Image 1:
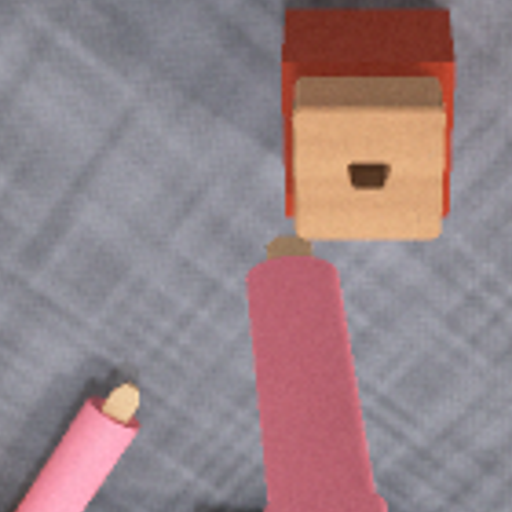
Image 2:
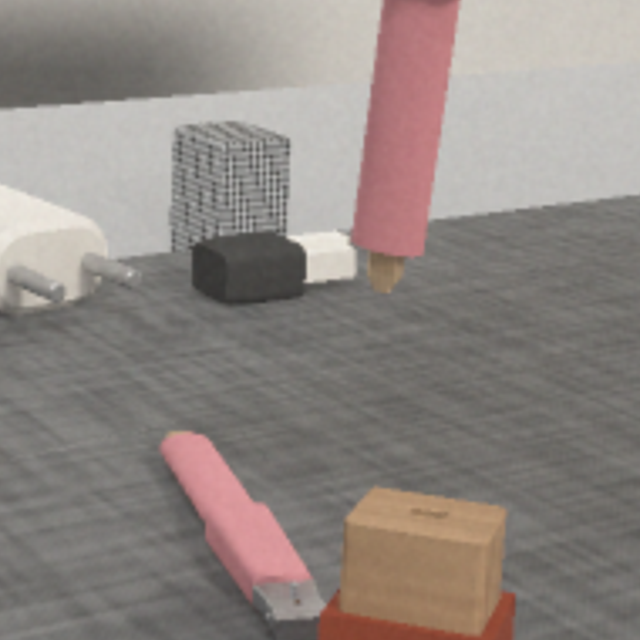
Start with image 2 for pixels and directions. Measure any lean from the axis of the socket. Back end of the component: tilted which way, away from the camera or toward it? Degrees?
Toward the camera, 14°

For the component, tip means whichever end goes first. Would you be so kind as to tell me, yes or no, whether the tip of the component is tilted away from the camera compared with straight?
Yes

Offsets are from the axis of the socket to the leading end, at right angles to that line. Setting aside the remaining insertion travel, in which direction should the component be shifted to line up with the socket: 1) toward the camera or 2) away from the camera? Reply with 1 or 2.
1

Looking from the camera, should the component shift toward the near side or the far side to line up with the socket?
Near side

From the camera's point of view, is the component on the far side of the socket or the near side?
The far side

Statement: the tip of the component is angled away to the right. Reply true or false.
false

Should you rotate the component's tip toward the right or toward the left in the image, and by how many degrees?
Toward the right, 4°

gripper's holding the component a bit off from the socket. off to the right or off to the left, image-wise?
to the left

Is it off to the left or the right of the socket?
left

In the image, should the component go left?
No
